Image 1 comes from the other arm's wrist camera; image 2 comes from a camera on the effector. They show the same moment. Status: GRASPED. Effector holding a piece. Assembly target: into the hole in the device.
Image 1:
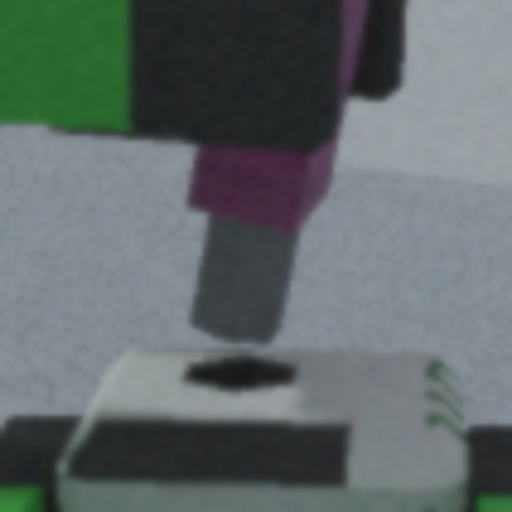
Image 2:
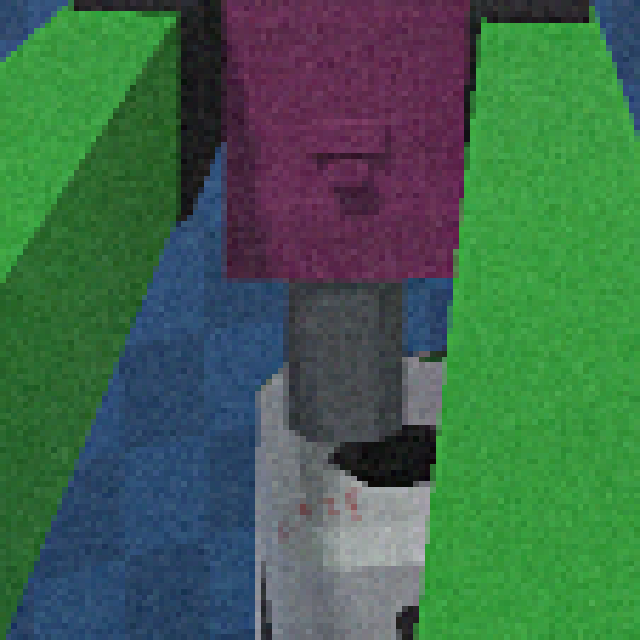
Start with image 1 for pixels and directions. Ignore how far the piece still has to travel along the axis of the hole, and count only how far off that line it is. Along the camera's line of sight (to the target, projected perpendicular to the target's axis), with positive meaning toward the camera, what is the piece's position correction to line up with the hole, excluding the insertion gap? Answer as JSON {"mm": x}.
{"mm": 4.5}
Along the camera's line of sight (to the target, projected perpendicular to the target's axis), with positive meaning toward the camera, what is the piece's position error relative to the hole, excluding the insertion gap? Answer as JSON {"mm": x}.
{"mm": -4.5}
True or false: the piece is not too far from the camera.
False
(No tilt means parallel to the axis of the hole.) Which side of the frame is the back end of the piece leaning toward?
Right
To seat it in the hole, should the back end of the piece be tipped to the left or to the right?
left
